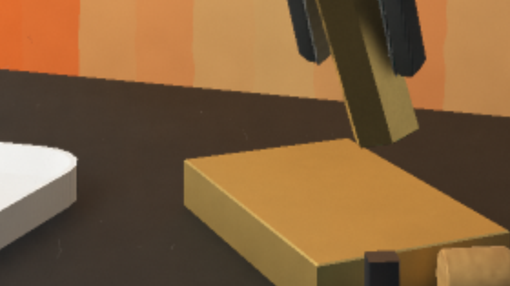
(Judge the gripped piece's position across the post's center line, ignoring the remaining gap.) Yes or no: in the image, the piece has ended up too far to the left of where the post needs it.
No
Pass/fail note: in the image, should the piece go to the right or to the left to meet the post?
To the left
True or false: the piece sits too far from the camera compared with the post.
True
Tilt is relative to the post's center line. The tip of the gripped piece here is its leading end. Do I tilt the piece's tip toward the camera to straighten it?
Yes.
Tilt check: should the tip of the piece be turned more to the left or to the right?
left
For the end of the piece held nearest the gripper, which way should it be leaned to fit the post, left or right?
right
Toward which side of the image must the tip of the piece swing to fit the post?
Left
